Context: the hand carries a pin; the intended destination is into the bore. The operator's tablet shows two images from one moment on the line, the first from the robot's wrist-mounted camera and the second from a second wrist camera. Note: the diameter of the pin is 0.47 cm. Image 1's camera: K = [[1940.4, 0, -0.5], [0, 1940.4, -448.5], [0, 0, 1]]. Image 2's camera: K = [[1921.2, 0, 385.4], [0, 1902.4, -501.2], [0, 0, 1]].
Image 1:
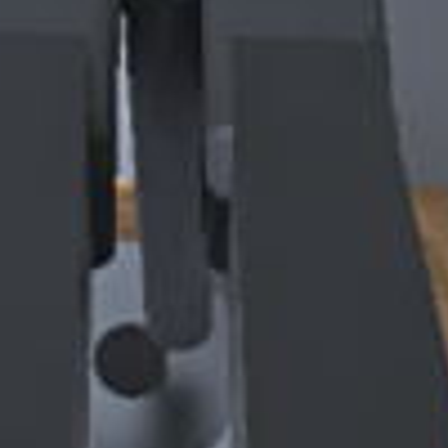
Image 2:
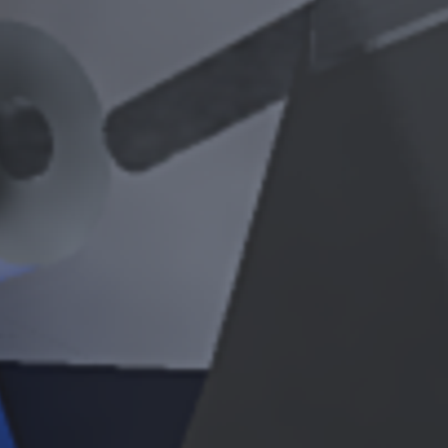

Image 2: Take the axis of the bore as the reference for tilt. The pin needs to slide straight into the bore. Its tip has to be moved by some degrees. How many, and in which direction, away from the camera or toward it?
2 degrees, away from the camera.
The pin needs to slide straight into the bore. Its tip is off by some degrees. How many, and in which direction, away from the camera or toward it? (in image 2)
2 degrees, toward the camera.
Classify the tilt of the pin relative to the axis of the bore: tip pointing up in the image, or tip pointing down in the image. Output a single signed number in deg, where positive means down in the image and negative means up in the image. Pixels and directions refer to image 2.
6
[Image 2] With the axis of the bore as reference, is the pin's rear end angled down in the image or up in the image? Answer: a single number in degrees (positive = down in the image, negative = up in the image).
-6
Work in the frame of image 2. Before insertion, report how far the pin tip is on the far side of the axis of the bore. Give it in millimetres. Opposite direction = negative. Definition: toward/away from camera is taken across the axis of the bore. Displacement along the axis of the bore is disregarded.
2.3
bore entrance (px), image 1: (130, 360)
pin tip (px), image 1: (179, 320)
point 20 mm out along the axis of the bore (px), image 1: (128, 220)
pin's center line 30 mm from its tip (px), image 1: (163, 37)
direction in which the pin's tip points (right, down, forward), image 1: [0.09, 0.80, 0.60]
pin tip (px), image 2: (129, 139)
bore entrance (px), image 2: (22, 139)
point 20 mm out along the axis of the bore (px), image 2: (239, 56)
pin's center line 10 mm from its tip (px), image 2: (237, 82)
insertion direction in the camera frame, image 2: [-0.77, 0.42, 0.48]
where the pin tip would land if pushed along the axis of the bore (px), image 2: (57, 166)
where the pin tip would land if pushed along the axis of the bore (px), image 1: (178, 366)
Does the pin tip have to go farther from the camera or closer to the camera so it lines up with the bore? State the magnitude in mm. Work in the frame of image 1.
farther, 0.3 mm
